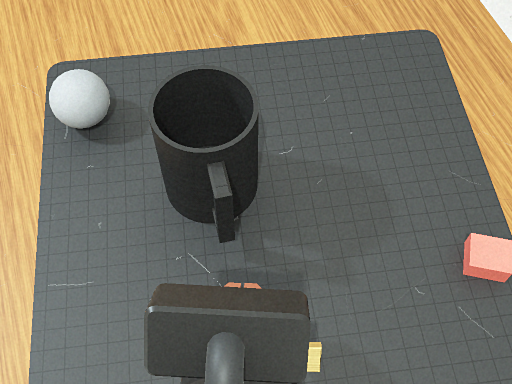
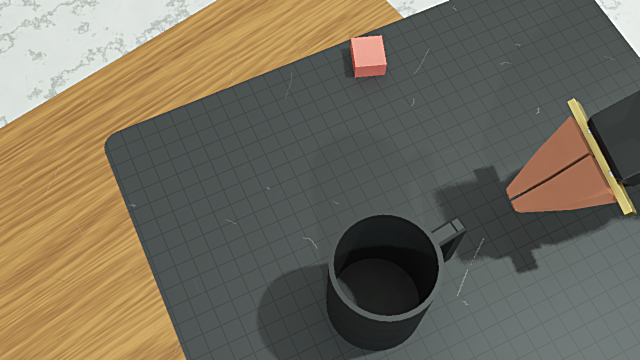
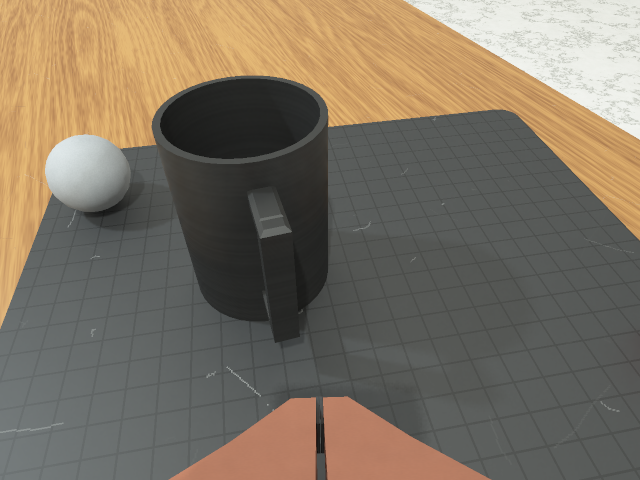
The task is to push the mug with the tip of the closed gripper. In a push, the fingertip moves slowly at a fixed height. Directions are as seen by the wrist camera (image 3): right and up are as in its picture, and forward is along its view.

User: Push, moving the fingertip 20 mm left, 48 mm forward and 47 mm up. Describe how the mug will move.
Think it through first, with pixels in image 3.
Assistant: The push goes from (319, 409) to (274, 261).
In image 3, it goes mostly up.
The center of mass is at (257, 219). Projected to the push's height, it's at (254, 200).
The push's line passes through the center of mass.
Pushing up, through the center of mass, slides it with almost no turn.
Answer: It slides along with almost no turn.
